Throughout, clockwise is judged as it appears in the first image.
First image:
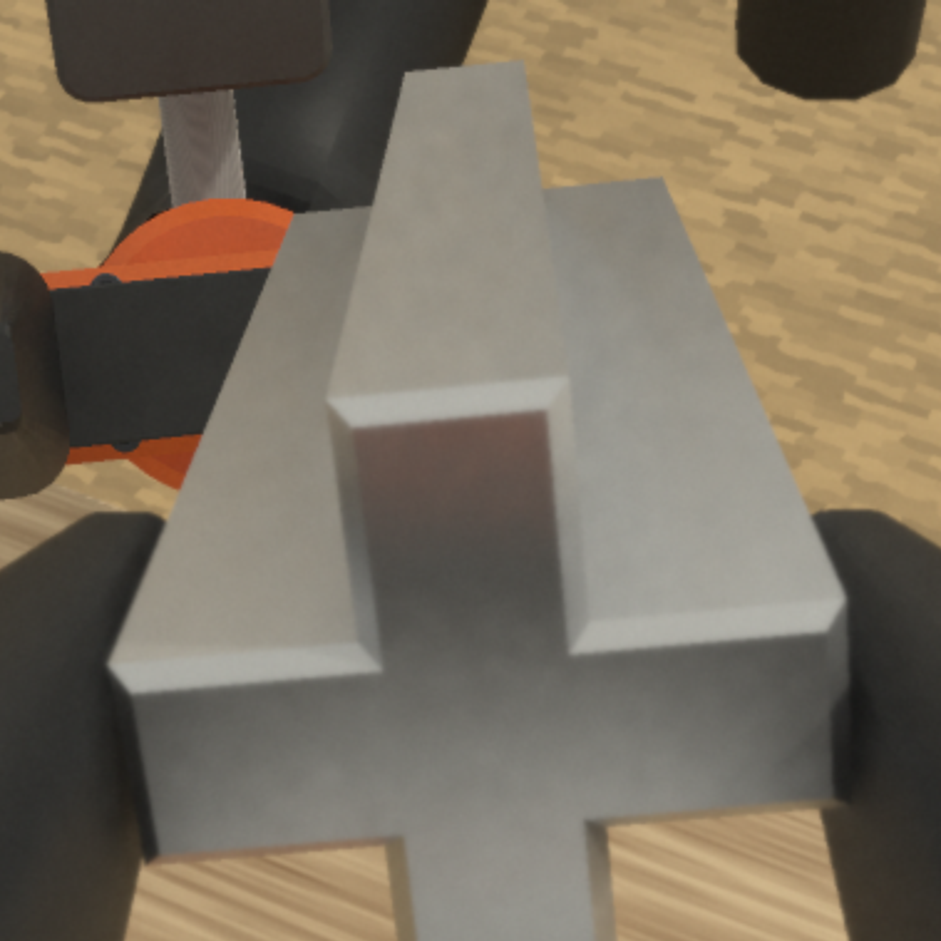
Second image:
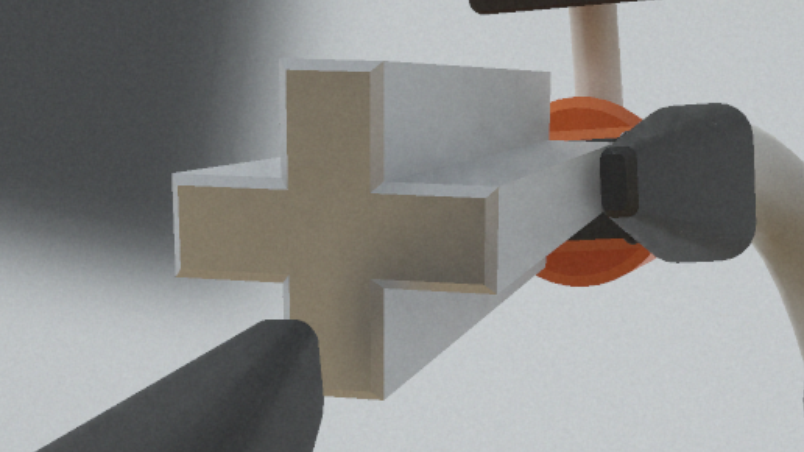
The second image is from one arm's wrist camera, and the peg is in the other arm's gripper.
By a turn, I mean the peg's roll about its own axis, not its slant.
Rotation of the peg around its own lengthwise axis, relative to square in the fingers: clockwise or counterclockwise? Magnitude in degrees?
Counterclockwise, 5°
